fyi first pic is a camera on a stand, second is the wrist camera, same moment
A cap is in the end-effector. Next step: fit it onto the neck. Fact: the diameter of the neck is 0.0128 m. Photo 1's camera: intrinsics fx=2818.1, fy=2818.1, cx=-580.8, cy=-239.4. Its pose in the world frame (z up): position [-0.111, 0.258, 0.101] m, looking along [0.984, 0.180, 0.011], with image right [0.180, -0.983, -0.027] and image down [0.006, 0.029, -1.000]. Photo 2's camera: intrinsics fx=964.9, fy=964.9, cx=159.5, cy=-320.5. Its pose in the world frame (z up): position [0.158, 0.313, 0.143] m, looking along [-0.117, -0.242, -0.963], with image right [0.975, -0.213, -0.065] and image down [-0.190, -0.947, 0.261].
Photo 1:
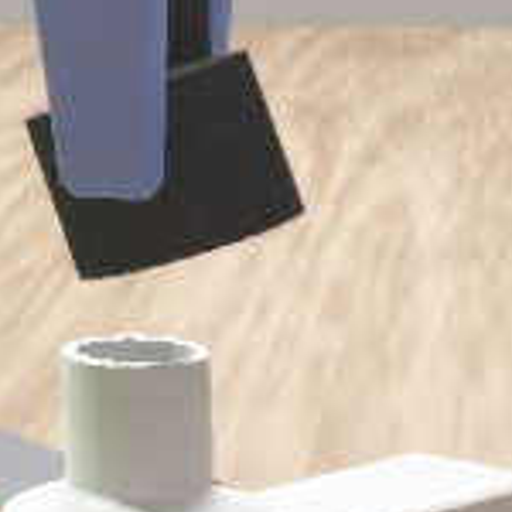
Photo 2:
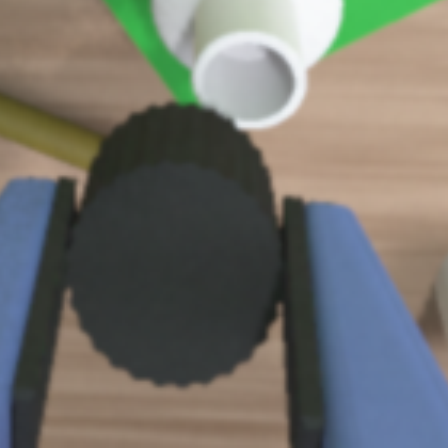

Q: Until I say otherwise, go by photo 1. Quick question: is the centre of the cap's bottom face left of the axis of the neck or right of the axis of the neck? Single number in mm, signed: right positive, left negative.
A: 5
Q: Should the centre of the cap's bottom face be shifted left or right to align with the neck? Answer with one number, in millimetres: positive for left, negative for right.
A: 5
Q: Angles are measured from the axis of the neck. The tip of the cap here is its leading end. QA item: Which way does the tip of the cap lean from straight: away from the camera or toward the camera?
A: The tip leans 3° toward the camera.
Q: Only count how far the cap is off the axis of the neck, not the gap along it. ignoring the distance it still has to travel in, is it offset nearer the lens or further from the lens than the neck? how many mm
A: nearer the lens, 8 mm
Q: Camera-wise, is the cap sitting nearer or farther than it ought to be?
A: nearer
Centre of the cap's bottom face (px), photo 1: [191, 244]
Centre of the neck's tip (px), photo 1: [135, 350]
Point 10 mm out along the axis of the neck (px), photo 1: [132, 237]
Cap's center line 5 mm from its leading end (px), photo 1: [171, 188]
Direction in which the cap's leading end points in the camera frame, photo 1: [0.31, 0.94, -0.14]
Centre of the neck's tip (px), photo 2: [248, 82]
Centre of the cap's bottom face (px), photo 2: [179, 197]
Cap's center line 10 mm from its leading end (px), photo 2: [176, 249]
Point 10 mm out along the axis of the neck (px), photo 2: [251, 146]
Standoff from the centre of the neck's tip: 11 mm
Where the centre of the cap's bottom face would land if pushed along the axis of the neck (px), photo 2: [183, 125]
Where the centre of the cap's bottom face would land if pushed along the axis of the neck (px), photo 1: [195, 370]
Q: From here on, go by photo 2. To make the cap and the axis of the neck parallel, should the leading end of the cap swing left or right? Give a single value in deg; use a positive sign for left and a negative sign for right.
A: -1
